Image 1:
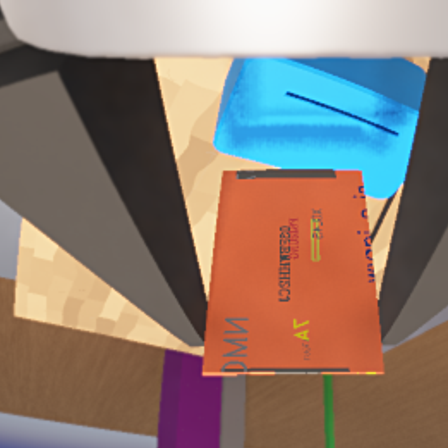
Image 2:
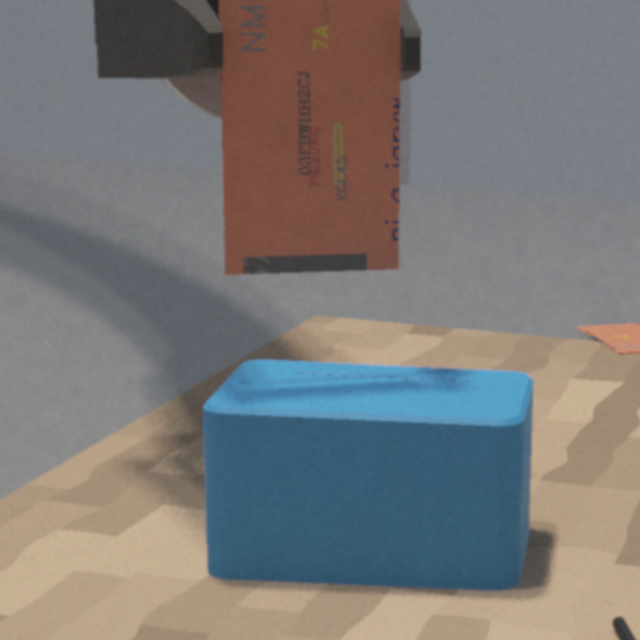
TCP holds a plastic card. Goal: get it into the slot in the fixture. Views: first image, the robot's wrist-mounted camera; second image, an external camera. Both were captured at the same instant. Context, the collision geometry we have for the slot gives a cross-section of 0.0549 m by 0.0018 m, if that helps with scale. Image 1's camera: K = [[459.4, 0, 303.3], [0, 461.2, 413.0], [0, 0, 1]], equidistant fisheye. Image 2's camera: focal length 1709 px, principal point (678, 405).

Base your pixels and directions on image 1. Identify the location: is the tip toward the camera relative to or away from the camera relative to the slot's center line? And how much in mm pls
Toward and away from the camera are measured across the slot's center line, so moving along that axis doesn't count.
0.2 mm away

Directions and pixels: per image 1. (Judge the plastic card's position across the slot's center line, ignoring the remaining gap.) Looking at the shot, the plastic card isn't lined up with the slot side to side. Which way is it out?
Left

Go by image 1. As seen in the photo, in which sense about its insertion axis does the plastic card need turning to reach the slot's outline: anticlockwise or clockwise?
clockwise

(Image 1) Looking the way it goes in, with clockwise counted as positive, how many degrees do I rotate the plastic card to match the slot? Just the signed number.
+23

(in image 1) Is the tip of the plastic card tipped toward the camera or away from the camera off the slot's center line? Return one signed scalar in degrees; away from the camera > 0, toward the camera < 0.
0
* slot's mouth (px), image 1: (345, 114)
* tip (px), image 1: (292, 169)
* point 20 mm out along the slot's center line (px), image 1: (349, 141)
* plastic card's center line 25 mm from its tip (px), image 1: (292, 215)
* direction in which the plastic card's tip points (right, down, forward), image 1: [-0.02, -0.95, 0.30]
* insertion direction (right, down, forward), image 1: [-0.02, -0.95, 0.30]
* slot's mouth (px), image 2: (383, 376)
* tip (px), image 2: (313, 272)
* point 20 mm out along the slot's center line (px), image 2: (384, 316)
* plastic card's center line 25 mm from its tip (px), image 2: (313, 192)
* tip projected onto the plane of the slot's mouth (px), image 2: (314, 382)
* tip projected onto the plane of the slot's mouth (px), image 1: (292, 117)

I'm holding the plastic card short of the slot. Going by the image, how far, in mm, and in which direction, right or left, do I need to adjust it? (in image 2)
21.9 mm, right

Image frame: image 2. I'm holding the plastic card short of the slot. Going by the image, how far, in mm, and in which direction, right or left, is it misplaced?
21.9 mm, left
